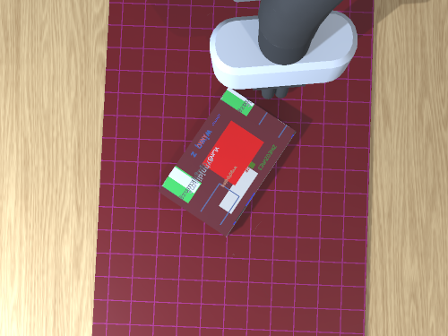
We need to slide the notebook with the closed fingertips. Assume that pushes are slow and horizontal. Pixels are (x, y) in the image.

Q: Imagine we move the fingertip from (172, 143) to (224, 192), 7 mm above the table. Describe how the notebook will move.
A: It slides, and turns counterclockwise by about 40° (seen from above).
